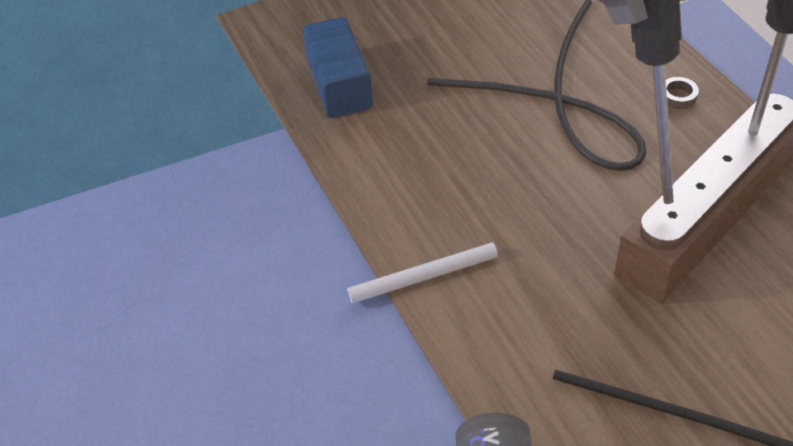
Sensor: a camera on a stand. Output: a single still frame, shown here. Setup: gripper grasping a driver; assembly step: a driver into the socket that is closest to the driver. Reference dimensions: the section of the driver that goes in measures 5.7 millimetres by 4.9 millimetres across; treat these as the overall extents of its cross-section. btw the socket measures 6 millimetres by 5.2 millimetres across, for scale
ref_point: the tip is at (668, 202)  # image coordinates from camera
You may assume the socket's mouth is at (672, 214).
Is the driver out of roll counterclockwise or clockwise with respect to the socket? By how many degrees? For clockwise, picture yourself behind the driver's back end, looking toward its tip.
Hard to tell from this view: probably between 29 degrees clockwise and 1 degree counterclockwise. A closer look or another angle would help.
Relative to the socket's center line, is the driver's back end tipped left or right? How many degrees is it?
14 degrees left
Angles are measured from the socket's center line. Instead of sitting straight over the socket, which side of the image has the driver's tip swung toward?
Right
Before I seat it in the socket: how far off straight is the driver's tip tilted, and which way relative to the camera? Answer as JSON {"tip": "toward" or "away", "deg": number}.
{"tip": "toward", "deg": 12}
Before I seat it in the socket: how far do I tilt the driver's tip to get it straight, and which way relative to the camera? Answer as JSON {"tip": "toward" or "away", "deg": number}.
{"tip": "away", "deg": 12}
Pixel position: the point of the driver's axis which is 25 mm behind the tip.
(665, 160)
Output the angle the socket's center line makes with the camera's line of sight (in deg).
43
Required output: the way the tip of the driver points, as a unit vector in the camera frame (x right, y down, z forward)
[0.21, 0.83, 0.52]
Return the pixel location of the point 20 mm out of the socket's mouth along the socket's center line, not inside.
(678, 188)
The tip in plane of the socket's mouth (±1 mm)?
No
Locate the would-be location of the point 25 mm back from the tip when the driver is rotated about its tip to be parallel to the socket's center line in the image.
(676, 168)
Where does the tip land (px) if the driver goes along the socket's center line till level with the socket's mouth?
(665, 214)
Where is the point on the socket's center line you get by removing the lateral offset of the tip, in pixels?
(675, 202)
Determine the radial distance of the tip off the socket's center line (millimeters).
4
